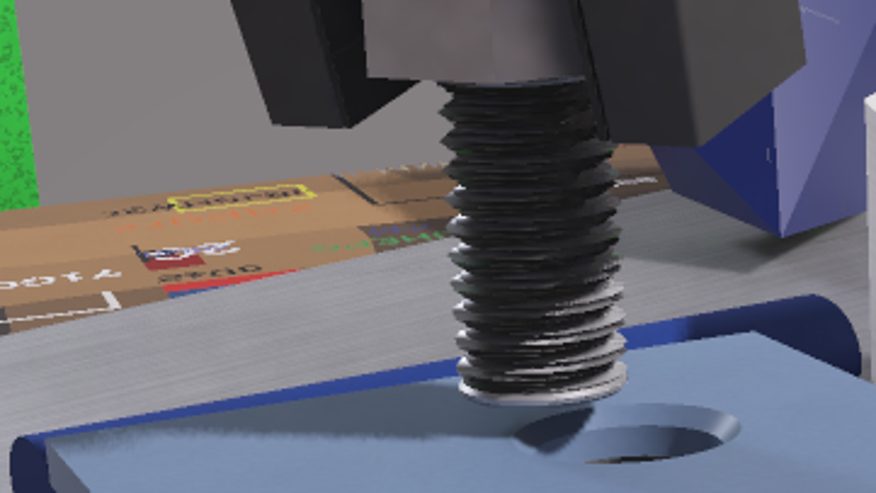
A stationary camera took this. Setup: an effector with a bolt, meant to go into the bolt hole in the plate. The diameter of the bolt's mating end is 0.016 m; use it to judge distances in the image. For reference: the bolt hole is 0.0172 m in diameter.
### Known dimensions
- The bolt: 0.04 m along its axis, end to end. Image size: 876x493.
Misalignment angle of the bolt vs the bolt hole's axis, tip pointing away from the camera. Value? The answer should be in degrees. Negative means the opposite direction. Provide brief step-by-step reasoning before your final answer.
If it were straight, the bolt would be seen about 76° from end-on
It's seen about 76° from end-on
Its tail end leans 76 - 76 = 0°
Final answer: 0
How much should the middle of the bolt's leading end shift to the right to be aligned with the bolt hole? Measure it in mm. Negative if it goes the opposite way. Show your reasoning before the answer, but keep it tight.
Tip at (543, 389), bolt hole at (627, 432)
Gap along the axis ≈ 2.9 mm
Pushed straight in, it lands at (545, 419)
Its miss has a component of 80.8 px to the left
Scale that way ≈ 11.08 px/mm
Offset = 80.8 / 11.08 = 7.3 mm
Final answer: +7.3
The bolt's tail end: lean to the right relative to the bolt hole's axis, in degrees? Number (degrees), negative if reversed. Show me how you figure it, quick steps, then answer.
Tip at (543, 389)
30 mm back along its center line: (524, 54)
If it were straight, that would be at (521, 54)
The difference has a component of 3.0 px to the right
At about 11.44 px/mm, that's 3.0 / 11.44 = 0.3 mm
Its tail end leans asin(0.3 / 30) = 1° that way, so its tip points to the left
Final answer: +1
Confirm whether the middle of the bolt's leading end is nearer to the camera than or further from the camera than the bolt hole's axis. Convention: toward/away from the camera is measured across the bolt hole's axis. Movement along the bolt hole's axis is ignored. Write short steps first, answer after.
Tip at (543, 389), bolt hole at (627, 432)
Gap along the axis ≈ 2.9 mm
Pushed straight in, it lands at (545, 419)
Its miss has a component of 17.8 px further from the camera
Scale that way ≈ 2.8 px/mm
Offset = 17.8 / 2.8 = 6.4 mm
Final answer: Further
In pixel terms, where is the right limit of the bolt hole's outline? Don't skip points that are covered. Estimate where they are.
(723, 426)
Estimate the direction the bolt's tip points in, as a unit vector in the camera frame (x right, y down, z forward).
[0.06, 0.94, 0.34]
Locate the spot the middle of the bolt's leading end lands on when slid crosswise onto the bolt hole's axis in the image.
(625, 401)
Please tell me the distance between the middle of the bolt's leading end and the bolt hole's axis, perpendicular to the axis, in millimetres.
9.7
